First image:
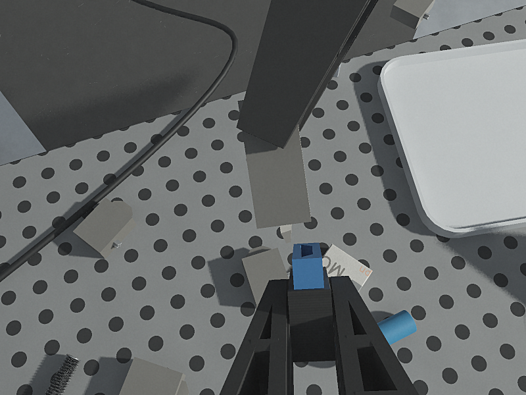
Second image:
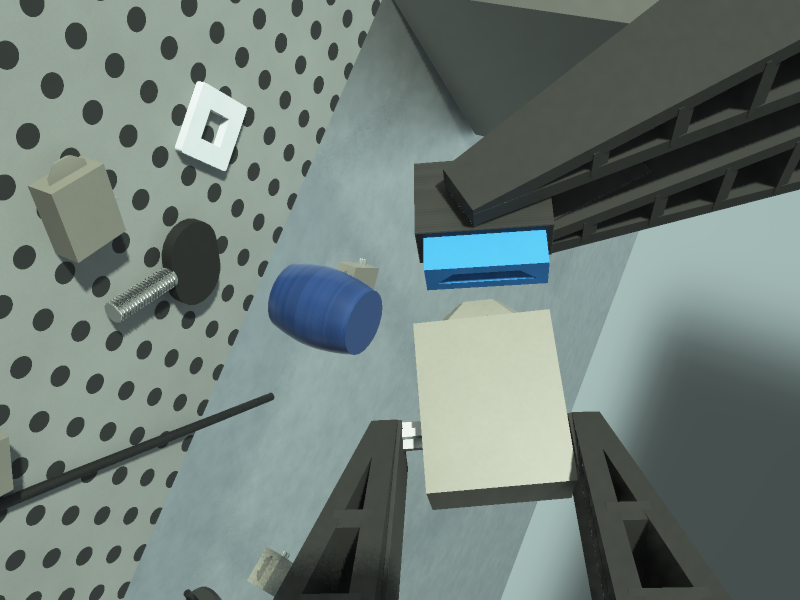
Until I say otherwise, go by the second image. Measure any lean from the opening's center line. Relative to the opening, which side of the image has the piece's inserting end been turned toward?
Left
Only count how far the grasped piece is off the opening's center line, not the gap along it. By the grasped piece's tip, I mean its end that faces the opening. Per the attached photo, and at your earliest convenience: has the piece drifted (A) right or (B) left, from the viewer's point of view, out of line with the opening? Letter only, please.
B
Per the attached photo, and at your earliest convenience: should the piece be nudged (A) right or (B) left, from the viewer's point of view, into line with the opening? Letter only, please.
A
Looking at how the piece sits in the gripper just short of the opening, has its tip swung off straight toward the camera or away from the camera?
Its tip has swung 4° toward the camera.
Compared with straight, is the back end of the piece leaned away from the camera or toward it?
Away from the camera
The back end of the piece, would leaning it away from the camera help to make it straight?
No
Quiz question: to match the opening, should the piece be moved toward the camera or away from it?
Toward it
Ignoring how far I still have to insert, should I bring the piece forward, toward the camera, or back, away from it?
I should bring it forward.
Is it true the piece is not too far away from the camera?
No
